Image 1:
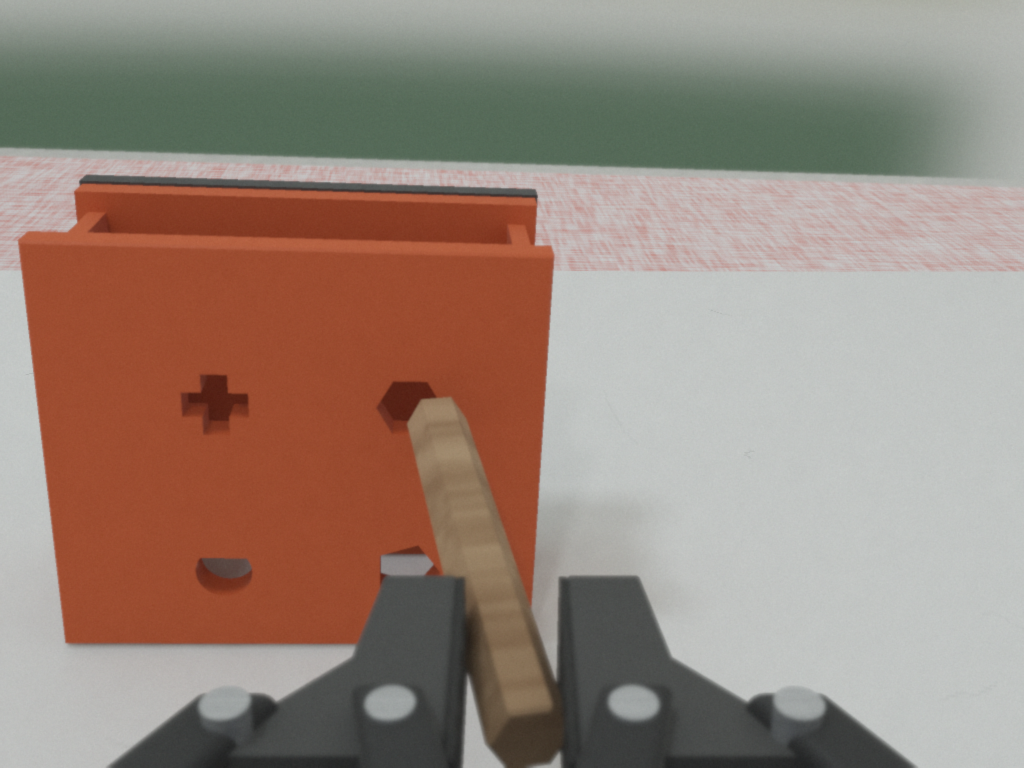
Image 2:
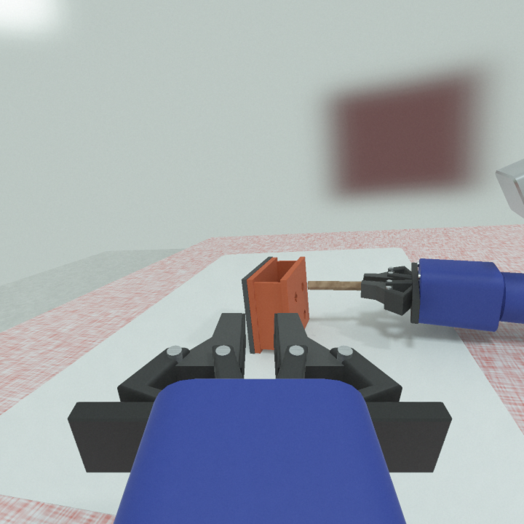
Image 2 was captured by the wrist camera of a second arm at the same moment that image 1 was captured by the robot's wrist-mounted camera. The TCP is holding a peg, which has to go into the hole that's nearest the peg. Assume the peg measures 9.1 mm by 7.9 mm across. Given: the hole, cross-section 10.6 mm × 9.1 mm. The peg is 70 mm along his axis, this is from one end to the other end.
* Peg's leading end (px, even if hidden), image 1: (436, 420)
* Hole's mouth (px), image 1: (409, 408)
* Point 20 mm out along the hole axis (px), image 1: (408, 466)
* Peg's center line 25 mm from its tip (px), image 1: (461, 505)
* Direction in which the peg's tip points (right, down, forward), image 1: [-0.19, -0.43, 0.88]
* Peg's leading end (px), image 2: (307, 285)
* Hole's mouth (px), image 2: (302, 286)
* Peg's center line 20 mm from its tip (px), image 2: (328, 285)
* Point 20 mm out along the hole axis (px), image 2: (322, 286)
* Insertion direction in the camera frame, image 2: [-0.94, 0.02, 0.33]
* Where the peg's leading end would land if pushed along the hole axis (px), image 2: (303, 285)
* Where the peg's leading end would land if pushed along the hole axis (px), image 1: (436, 408)
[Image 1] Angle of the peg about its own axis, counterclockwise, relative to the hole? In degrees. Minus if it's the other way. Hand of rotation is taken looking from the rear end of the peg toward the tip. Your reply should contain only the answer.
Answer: 3
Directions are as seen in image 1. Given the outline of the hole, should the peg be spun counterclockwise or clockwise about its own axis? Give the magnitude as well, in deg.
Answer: 3 degrees clockwise
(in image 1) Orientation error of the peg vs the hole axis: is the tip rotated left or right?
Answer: Left
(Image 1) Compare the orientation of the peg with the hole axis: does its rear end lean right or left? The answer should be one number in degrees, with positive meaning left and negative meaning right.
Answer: -7
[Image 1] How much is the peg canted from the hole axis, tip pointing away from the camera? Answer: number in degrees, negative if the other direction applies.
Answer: -3
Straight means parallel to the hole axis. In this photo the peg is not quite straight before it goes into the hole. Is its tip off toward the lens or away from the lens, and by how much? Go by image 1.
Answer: Toward the lens, 3°
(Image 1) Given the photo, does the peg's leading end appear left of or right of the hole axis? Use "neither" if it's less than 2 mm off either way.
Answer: Right
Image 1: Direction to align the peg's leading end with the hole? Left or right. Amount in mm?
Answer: 4.1 mm left
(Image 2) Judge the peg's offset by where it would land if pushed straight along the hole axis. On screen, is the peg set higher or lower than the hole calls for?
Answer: higher
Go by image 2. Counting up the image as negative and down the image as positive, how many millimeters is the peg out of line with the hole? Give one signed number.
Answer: -1.4 mm
